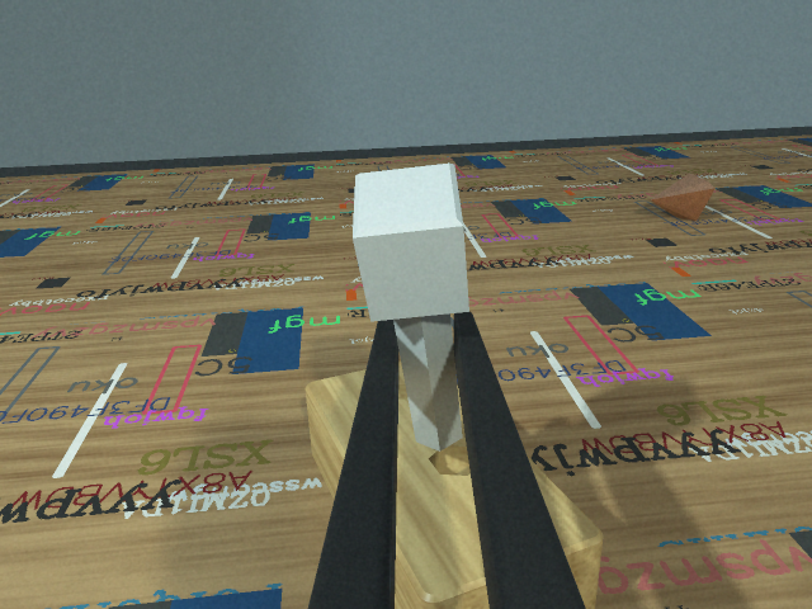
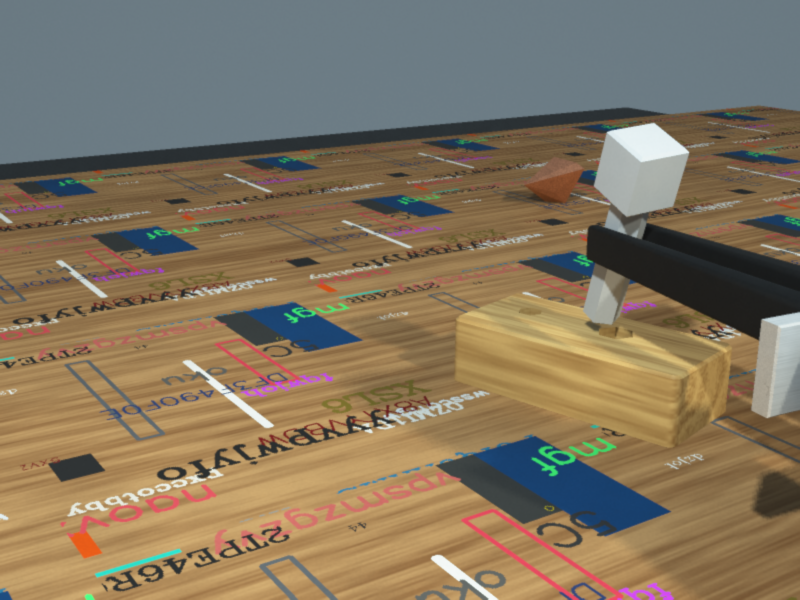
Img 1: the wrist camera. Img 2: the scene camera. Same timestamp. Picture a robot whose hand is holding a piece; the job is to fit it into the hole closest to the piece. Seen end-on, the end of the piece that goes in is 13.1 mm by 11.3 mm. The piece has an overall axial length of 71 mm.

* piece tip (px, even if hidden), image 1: [438, 430]
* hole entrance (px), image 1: [455, 460]
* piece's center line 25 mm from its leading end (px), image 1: [429, 365]
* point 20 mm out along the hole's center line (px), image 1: [455, 389]
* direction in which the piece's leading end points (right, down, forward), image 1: [0.11, 0.71, 0.70]
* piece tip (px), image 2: [600, 315]
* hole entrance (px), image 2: [615, 332]
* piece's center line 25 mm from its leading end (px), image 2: [616, 258]
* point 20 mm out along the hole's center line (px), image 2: [619, 278]
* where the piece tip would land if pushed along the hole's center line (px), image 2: [599, 331]
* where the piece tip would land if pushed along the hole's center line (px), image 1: [438, 450]
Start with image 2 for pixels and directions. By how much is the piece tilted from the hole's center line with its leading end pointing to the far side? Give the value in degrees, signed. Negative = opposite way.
20
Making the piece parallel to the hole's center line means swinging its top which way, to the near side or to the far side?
far side
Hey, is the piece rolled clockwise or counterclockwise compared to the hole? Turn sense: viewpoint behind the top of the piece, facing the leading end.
clockwise
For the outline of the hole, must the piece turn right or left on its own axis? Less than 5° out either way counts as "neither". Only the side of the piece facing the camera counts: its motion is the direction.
right
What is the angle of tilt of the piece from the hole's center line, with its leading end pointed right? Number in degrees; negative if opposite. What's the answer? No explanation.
-9
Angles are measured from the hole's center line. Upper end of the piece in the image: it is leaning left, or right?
right
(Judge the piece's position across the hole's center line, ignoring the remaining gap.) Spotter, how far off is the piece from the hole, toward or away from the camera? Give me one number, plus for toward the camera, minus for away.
-0.8 mm
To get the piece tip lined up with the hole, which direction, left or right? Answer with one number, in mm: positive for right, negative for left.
5.5
